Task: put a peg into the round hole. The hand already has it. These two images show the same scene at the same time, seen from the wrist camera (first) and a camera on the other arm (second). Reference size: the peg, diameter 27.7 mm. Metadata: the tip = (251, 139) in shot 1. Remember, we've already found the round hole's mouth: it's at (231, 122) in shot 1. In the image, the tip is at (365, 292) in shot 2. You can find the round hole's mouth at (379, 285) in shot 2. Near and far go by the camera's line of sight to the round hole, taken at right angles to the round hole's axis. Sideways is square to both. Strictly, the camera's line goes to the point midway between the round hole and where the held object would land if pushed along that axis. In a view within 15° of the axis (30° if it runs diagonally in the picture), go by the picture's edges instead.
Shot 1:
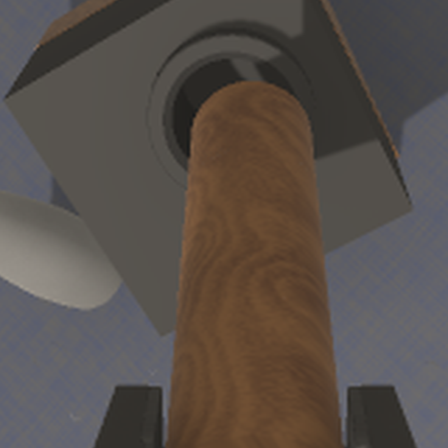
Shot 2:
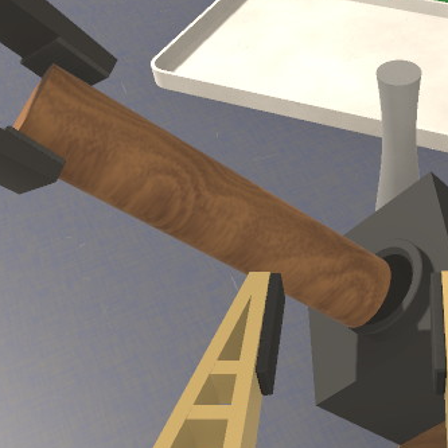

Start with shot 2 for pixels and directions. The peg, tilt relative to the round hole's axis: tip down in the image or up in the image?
Up

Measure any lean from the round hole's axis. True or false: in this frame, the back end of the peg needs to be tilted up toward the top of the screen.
True

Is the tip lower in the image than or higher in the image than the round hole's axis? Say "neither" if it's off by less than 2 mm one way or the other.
Lower

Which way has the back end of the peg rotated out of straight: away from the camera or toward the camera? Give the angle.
Away from the camera, 6.4°
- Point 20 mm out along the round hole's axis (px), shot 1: (230, 150)
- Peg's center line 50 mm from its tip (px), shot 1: (252, 250)
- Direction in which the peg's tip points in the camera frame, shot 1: [0.00, -0.65, 0.76]
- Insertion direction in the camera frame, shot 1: [0.00, -0.54, 0.84]
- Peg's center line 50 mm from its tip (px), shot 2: (251, 229)
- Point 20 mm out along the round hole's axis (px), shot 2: (342, 260)
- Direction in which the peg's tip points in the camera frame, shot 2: [0.73, 0.43, 0.54]
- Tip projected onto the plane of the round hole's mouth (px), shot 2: (371, 296)
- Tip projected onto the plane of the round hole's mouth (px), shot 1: (251, 134)
